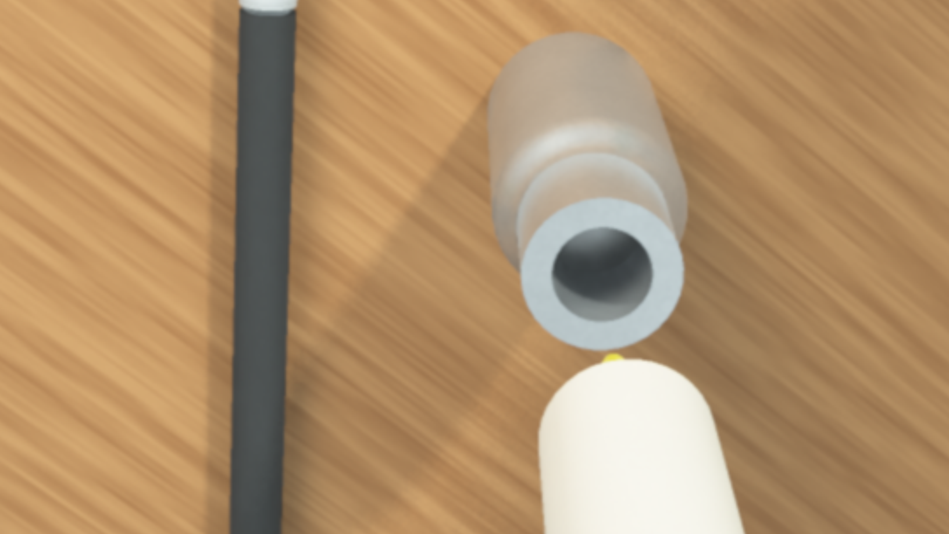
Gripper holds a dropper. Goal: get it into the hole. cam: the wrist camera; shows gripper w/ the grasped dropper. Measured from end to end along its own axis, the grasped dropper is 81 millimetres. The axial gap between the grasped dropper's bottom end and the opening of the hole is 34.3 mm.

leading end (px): (613, 363)
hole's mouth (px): (602, 275)
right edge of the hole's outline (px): (652, 265)
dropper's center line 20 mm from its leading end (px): (630, 460)
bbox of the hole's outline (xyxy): [551, 227, 652, 321]
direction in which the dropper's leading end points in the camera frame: [0.00, -0.34, 0.94]
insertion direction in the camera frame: [0.00, -0.34, 0.94]
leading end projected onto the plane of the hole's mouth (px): (590, 237)

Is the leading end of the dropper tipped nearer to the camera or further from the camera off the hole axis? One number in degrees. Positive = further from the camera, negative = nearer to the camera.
0

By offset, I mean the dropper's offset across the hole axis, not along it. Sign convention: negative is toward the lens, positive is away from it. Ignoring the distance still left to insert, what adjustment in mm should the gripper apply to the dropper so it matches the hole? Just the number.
4.6

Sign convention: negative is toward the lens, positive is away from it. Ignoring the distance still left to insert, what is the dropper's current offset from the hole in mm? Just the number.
-4.6
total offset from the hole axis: 4.6 mm
